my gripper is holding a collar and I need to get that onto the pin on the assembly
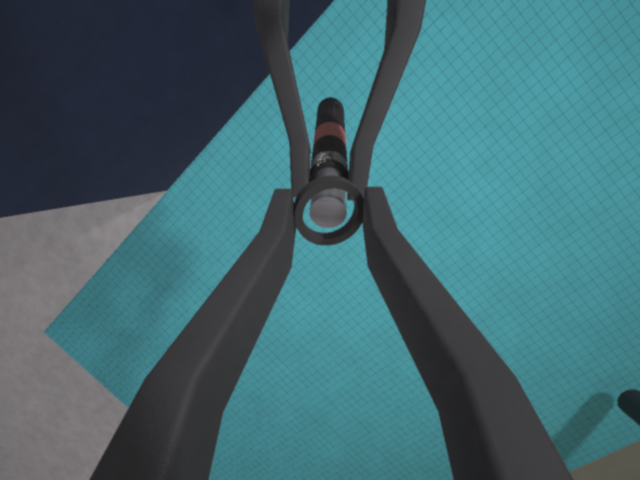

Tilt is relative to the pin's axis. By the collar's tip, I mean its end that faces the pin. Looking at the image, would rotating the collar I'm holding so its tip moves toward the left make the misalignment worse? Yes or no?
Yes
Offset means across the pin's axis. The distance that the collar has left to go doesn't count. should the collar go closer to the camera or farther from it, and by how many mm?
farther from the camera, 5.0 mm
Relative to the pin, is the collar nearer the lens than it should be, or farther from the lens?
Nearer
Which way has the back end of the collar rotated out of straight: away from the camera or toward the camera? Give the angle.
Toward the camera, 7.7°
